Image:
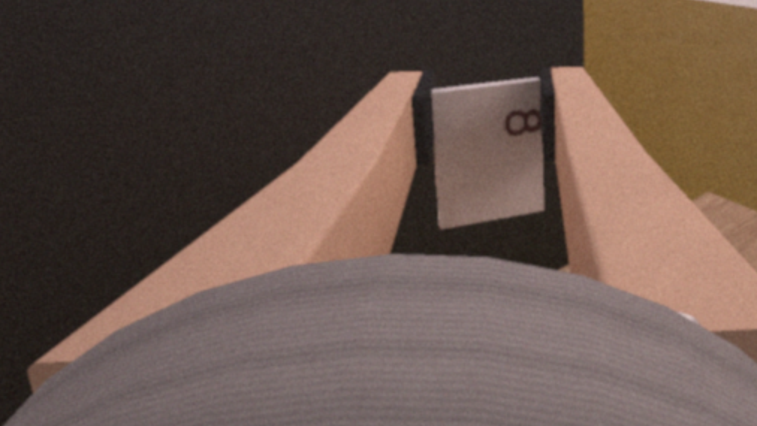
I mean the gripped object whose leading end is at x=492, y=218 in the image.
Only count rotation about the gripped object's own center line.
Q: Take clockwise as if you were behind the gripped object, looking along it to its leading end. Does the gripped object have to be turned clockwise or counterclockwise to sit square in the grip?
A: clockwise
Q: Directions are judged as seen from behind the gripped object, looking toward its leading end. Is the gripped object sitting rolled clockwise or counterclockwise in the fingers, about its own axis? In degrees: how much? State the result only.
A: 16° counterclockwise
